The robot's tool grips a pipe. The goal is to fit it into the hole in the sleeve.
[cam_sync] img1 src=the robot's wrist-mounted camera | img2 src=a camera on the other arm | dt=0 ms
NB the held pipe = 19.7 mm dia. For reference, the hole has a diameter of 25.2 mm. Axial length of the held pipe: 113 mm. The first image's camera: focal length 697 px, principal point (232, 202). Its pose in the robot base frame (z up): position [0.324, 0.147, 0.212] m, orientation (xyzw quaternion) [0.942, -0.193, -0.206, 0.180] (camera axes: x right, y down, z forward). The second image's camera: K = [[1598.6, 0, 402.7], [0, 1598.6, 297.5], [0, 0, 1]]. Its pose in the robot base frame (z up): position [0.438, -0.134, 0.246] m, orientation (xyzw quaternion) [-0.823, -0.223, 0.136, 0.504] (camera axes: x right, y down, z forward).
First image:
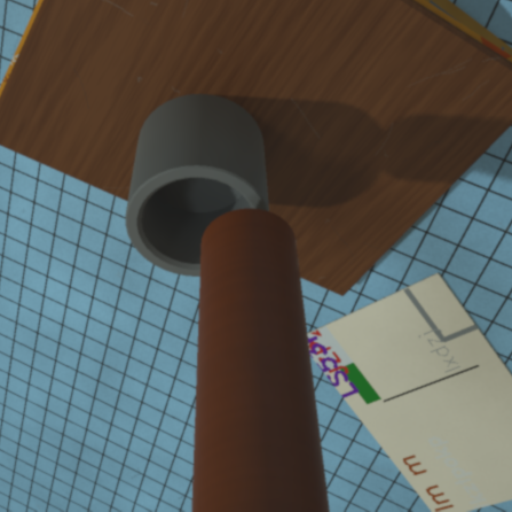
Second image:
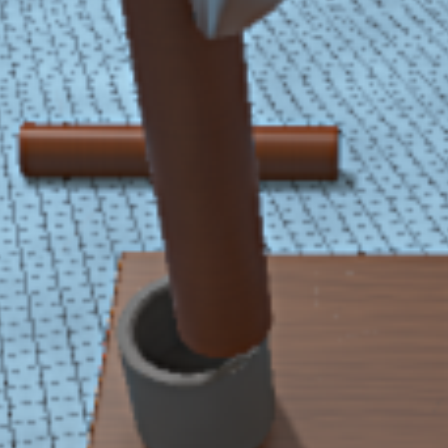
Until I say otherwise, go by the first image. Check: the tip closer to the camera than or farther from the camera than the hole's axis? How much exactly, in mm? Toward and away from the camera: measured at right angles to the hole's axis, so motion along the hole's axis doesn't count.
closer, 3.8 mm
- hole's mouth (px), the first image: (197, 225)
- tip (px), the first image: (248, 245)
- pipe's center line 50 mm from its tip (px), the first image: (258, 465)
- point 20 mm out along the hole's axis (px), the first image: (195, 290)
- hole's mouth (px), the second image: (191, 325)
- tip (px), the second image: (225, 320)
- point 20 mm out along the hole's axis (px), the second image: (181, 263)
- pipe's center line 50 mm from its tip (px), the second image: (200, 146)
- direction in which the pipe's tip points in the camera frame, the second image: [0.00, 0.65, 0.76]
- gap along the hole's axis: 10.8 mm
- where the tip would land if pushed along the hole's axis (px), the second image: (229, 353)
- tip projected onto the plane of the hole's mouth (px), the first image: (247, 212)
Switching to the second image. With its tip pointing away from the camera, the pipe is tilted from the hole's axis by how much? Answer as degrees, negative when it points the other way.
0
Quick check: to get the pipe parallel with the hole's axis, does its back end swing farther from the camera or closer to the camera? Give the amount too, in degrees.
0 degrees
